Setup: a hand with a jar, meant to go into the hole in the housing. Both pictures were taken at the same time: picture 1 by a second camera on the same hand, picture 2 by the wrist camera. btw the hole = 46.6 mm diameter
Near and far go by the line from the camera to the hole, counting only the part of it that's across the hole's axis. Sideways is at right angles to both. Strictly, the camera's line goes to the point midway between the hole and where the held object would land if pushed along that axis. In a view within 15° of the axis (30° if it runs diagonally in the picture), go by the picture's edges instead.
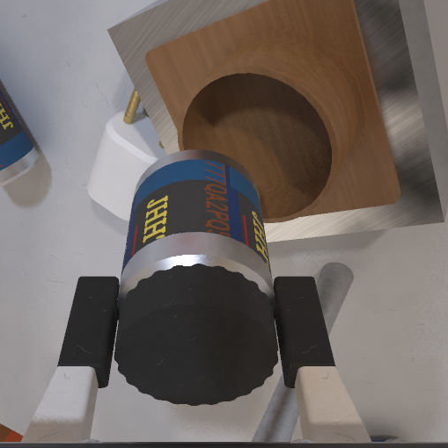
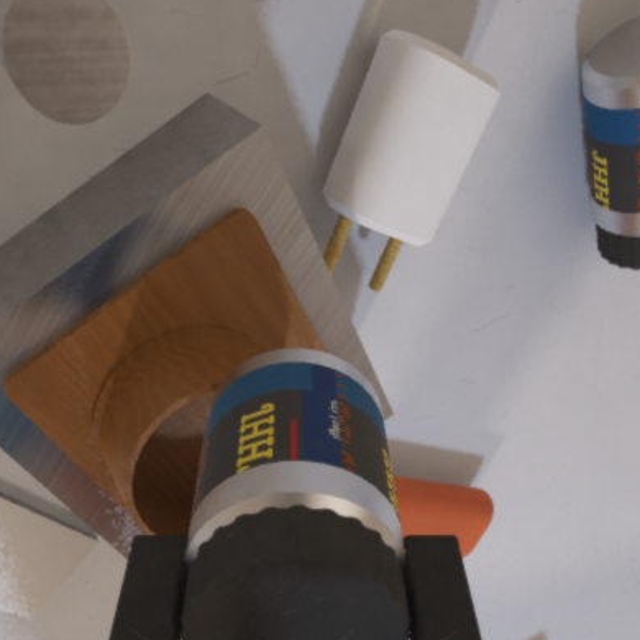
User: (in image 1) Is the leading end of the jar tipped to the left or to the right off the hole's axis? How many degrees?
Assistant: left, 21°
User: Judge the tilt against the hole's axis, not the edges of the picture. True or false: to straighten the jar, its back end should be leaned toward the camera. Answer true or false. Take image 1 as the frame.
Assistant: false
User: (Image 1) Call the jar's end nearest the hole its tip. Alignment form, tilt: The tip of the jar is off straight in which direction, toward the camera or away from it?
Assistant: The tip is off straight by 13° away from the camera.
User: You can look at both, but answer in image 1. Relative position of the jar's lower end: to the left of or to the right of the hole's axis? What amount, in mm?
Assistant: left, 4.3 mm
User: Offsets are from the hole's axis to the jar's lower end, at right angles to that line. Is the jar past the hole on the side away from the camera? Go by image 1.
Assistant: Yes
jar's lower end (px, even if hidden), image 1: (196, 202)
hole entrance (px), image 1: (253, 152)
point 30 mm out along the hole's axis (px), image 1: (212, 206)
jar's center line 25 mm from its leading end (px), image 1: (196, 253)
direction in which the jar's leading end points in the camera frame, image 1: [0.00, -0.69, 0.73]
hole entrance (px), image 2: (226, 473)
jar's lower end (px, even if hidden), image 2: (295, 423)
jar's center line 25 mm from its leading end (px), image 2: (295, 493)
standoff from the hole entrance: 9.2 mm
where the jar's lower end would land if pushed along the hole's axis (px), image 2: (278, 402)
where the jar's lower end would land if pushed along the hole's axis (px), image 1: (208, 187)
